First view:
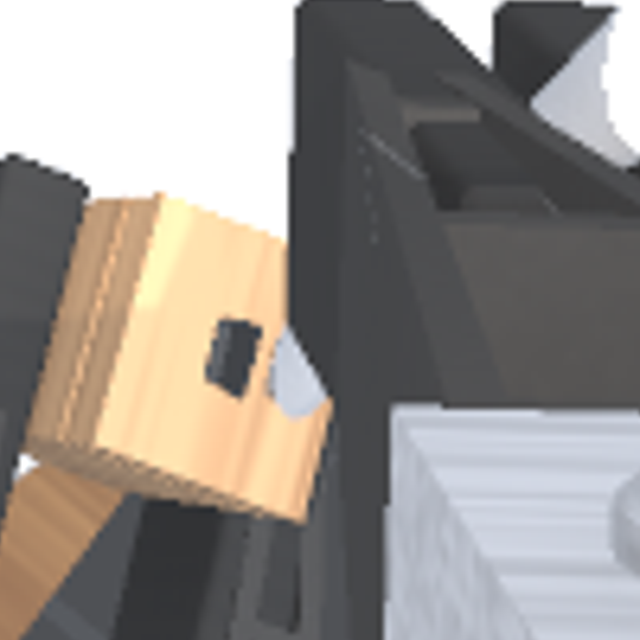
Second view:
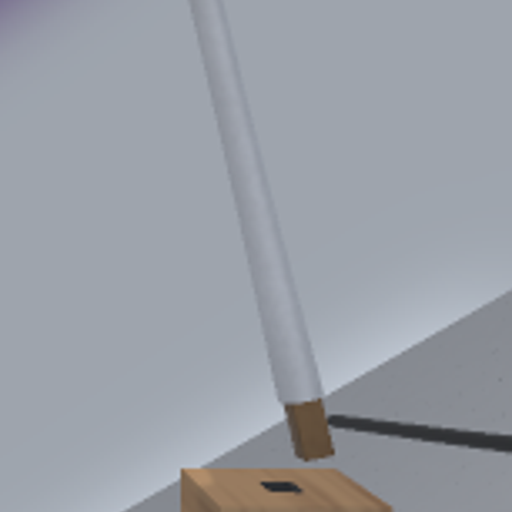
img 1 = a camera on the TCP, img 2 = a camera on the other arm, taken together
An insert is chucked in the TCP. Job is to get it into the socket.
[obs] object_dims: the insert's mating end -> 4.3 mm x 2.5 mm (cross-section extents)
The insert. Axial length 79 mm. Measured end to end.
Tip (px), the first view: (289, 373)
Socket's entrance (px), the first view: (232, 355)
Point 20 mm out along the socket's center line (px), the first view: (360, 360)
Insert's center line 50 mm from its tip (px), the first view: (478, 212)
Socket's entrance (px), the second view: (281, 486)
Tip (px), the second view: (314, 456)
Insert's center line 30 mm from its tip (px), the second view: (233, 117)
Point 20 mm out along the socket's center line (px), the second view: (286, 255)
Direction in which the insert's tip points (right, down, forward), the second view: [0.23, 0.97, 0.00]
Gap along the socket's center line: 2.7 mm
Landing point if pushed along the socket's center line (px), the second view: (313, 487)
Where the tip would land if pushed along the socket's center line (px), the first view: (272, 372)
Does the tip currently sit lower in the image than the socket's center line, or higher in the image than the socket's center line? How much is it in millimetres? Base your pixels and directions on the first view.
Lower, 0.9 mm
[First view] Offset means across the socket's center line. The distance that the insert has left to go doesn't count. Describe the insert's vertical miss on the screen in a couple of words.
Too far down
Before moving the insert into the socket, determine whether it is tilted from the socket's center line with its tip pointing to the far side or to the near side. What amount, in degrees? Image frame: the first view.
Far side, 11°
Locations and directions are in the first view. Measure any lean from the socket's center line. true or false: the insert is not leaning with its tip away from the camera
false
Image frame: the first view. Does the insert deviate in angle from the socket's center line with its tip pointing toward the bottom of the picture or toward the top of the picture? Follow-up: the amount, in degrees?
Down, 9°
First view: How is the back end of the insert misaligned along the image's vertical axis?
Tilted up
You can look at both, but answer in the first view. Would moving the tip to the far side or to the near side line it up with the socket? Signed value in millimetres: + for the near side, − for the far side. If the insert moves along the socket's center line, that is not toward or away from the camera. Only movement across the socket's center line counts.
+2.7
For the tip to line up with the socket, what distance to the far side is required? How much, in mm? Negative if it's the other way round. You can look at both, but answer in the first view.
-2.7
